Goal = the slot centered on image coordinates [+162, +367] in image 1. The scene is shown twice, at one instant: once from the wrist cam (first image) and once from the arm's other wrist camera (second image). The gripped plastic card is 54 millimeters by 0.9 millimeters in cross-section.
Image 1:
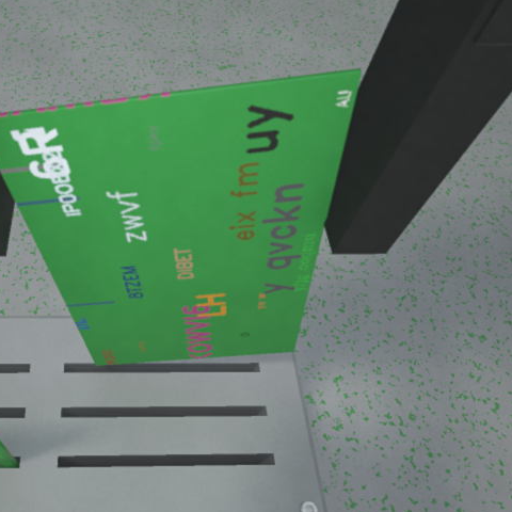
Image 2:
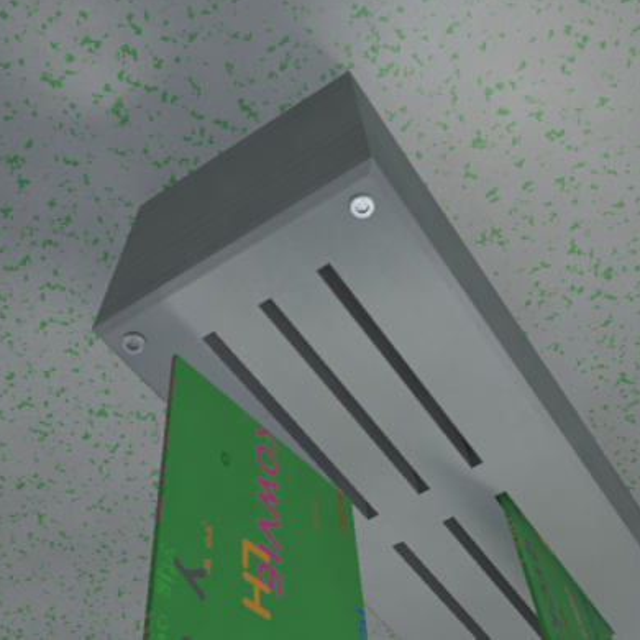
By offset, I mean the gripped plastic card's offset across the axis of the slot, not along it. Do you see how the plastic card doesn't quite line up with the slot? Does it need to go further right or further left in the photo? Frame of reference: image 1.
It needs to go further left.
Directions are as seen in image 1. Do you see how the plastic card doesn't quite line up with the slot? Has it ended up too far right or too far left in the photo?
It's ended up too far right.
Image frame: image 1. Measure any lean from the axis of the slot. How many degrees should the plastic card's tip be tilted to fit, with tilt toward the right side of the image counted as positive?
-11°
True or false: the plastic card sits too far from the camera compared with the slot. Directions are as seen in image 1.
True
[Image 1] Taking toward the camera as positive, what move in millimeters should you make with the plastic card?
3.0 mm
